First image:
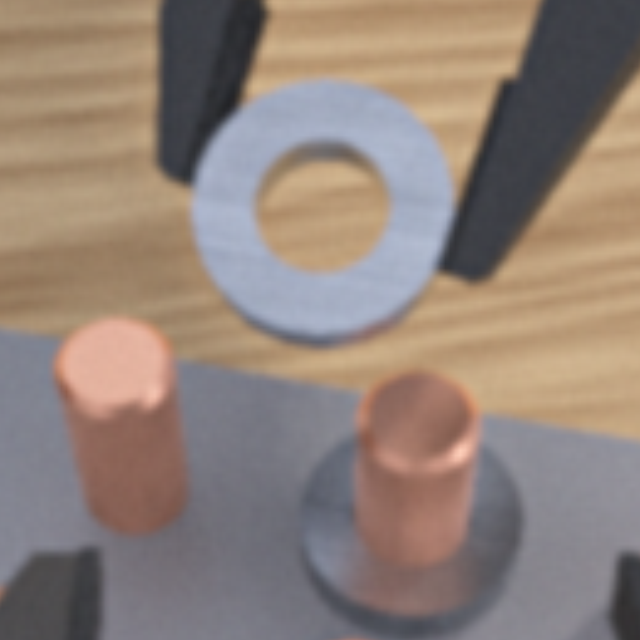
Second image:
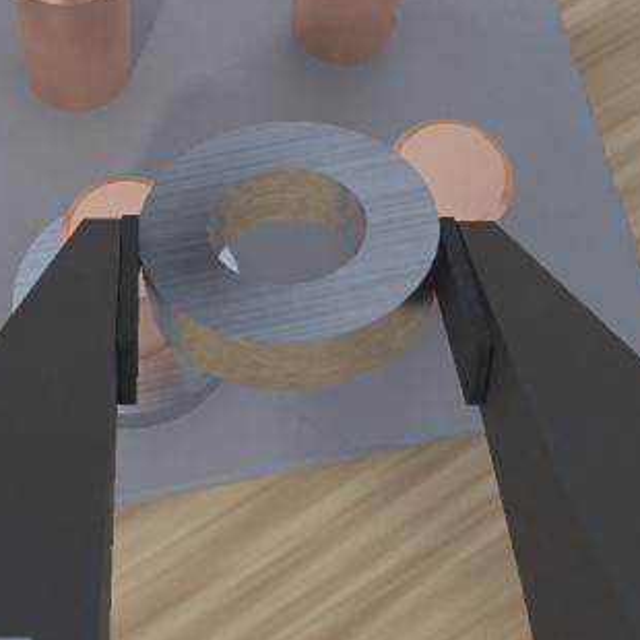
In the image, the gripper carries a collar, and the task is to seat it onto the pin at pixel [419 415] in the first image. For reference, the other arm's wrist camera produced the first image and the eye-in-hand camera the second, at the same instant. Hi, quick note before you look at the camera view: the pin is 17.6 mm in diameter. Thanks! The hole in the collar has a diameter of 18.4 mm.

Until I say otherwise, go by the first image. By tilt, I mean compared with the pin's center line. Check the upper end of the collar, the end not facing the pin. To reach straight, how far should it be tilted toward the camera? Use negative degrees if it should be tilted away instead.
-22°
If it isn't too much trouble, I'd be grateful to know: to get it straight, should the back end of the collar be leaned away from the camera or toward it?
Away
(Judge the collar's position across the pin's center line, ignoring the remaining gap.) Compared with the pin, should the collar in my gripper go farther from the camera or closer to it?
It should go closer to the camera.
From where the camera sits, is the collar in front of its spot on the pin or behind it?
behind
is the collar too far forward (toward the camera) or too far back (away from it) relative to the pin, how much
too far back, 18.9 mm
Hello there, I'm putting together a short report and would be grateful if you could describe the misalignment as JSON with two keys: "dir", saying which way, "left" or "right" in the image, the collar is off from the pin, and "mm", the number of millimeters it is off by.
{"dir": "left", "mm": 14.0}
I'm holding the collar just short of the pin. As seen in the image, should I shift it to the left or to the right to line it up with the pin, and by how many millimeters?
To the right, 14.0 mm
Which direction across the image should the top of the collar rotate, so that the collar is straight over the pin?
Right
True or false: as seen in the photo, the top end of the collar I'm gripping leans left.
True
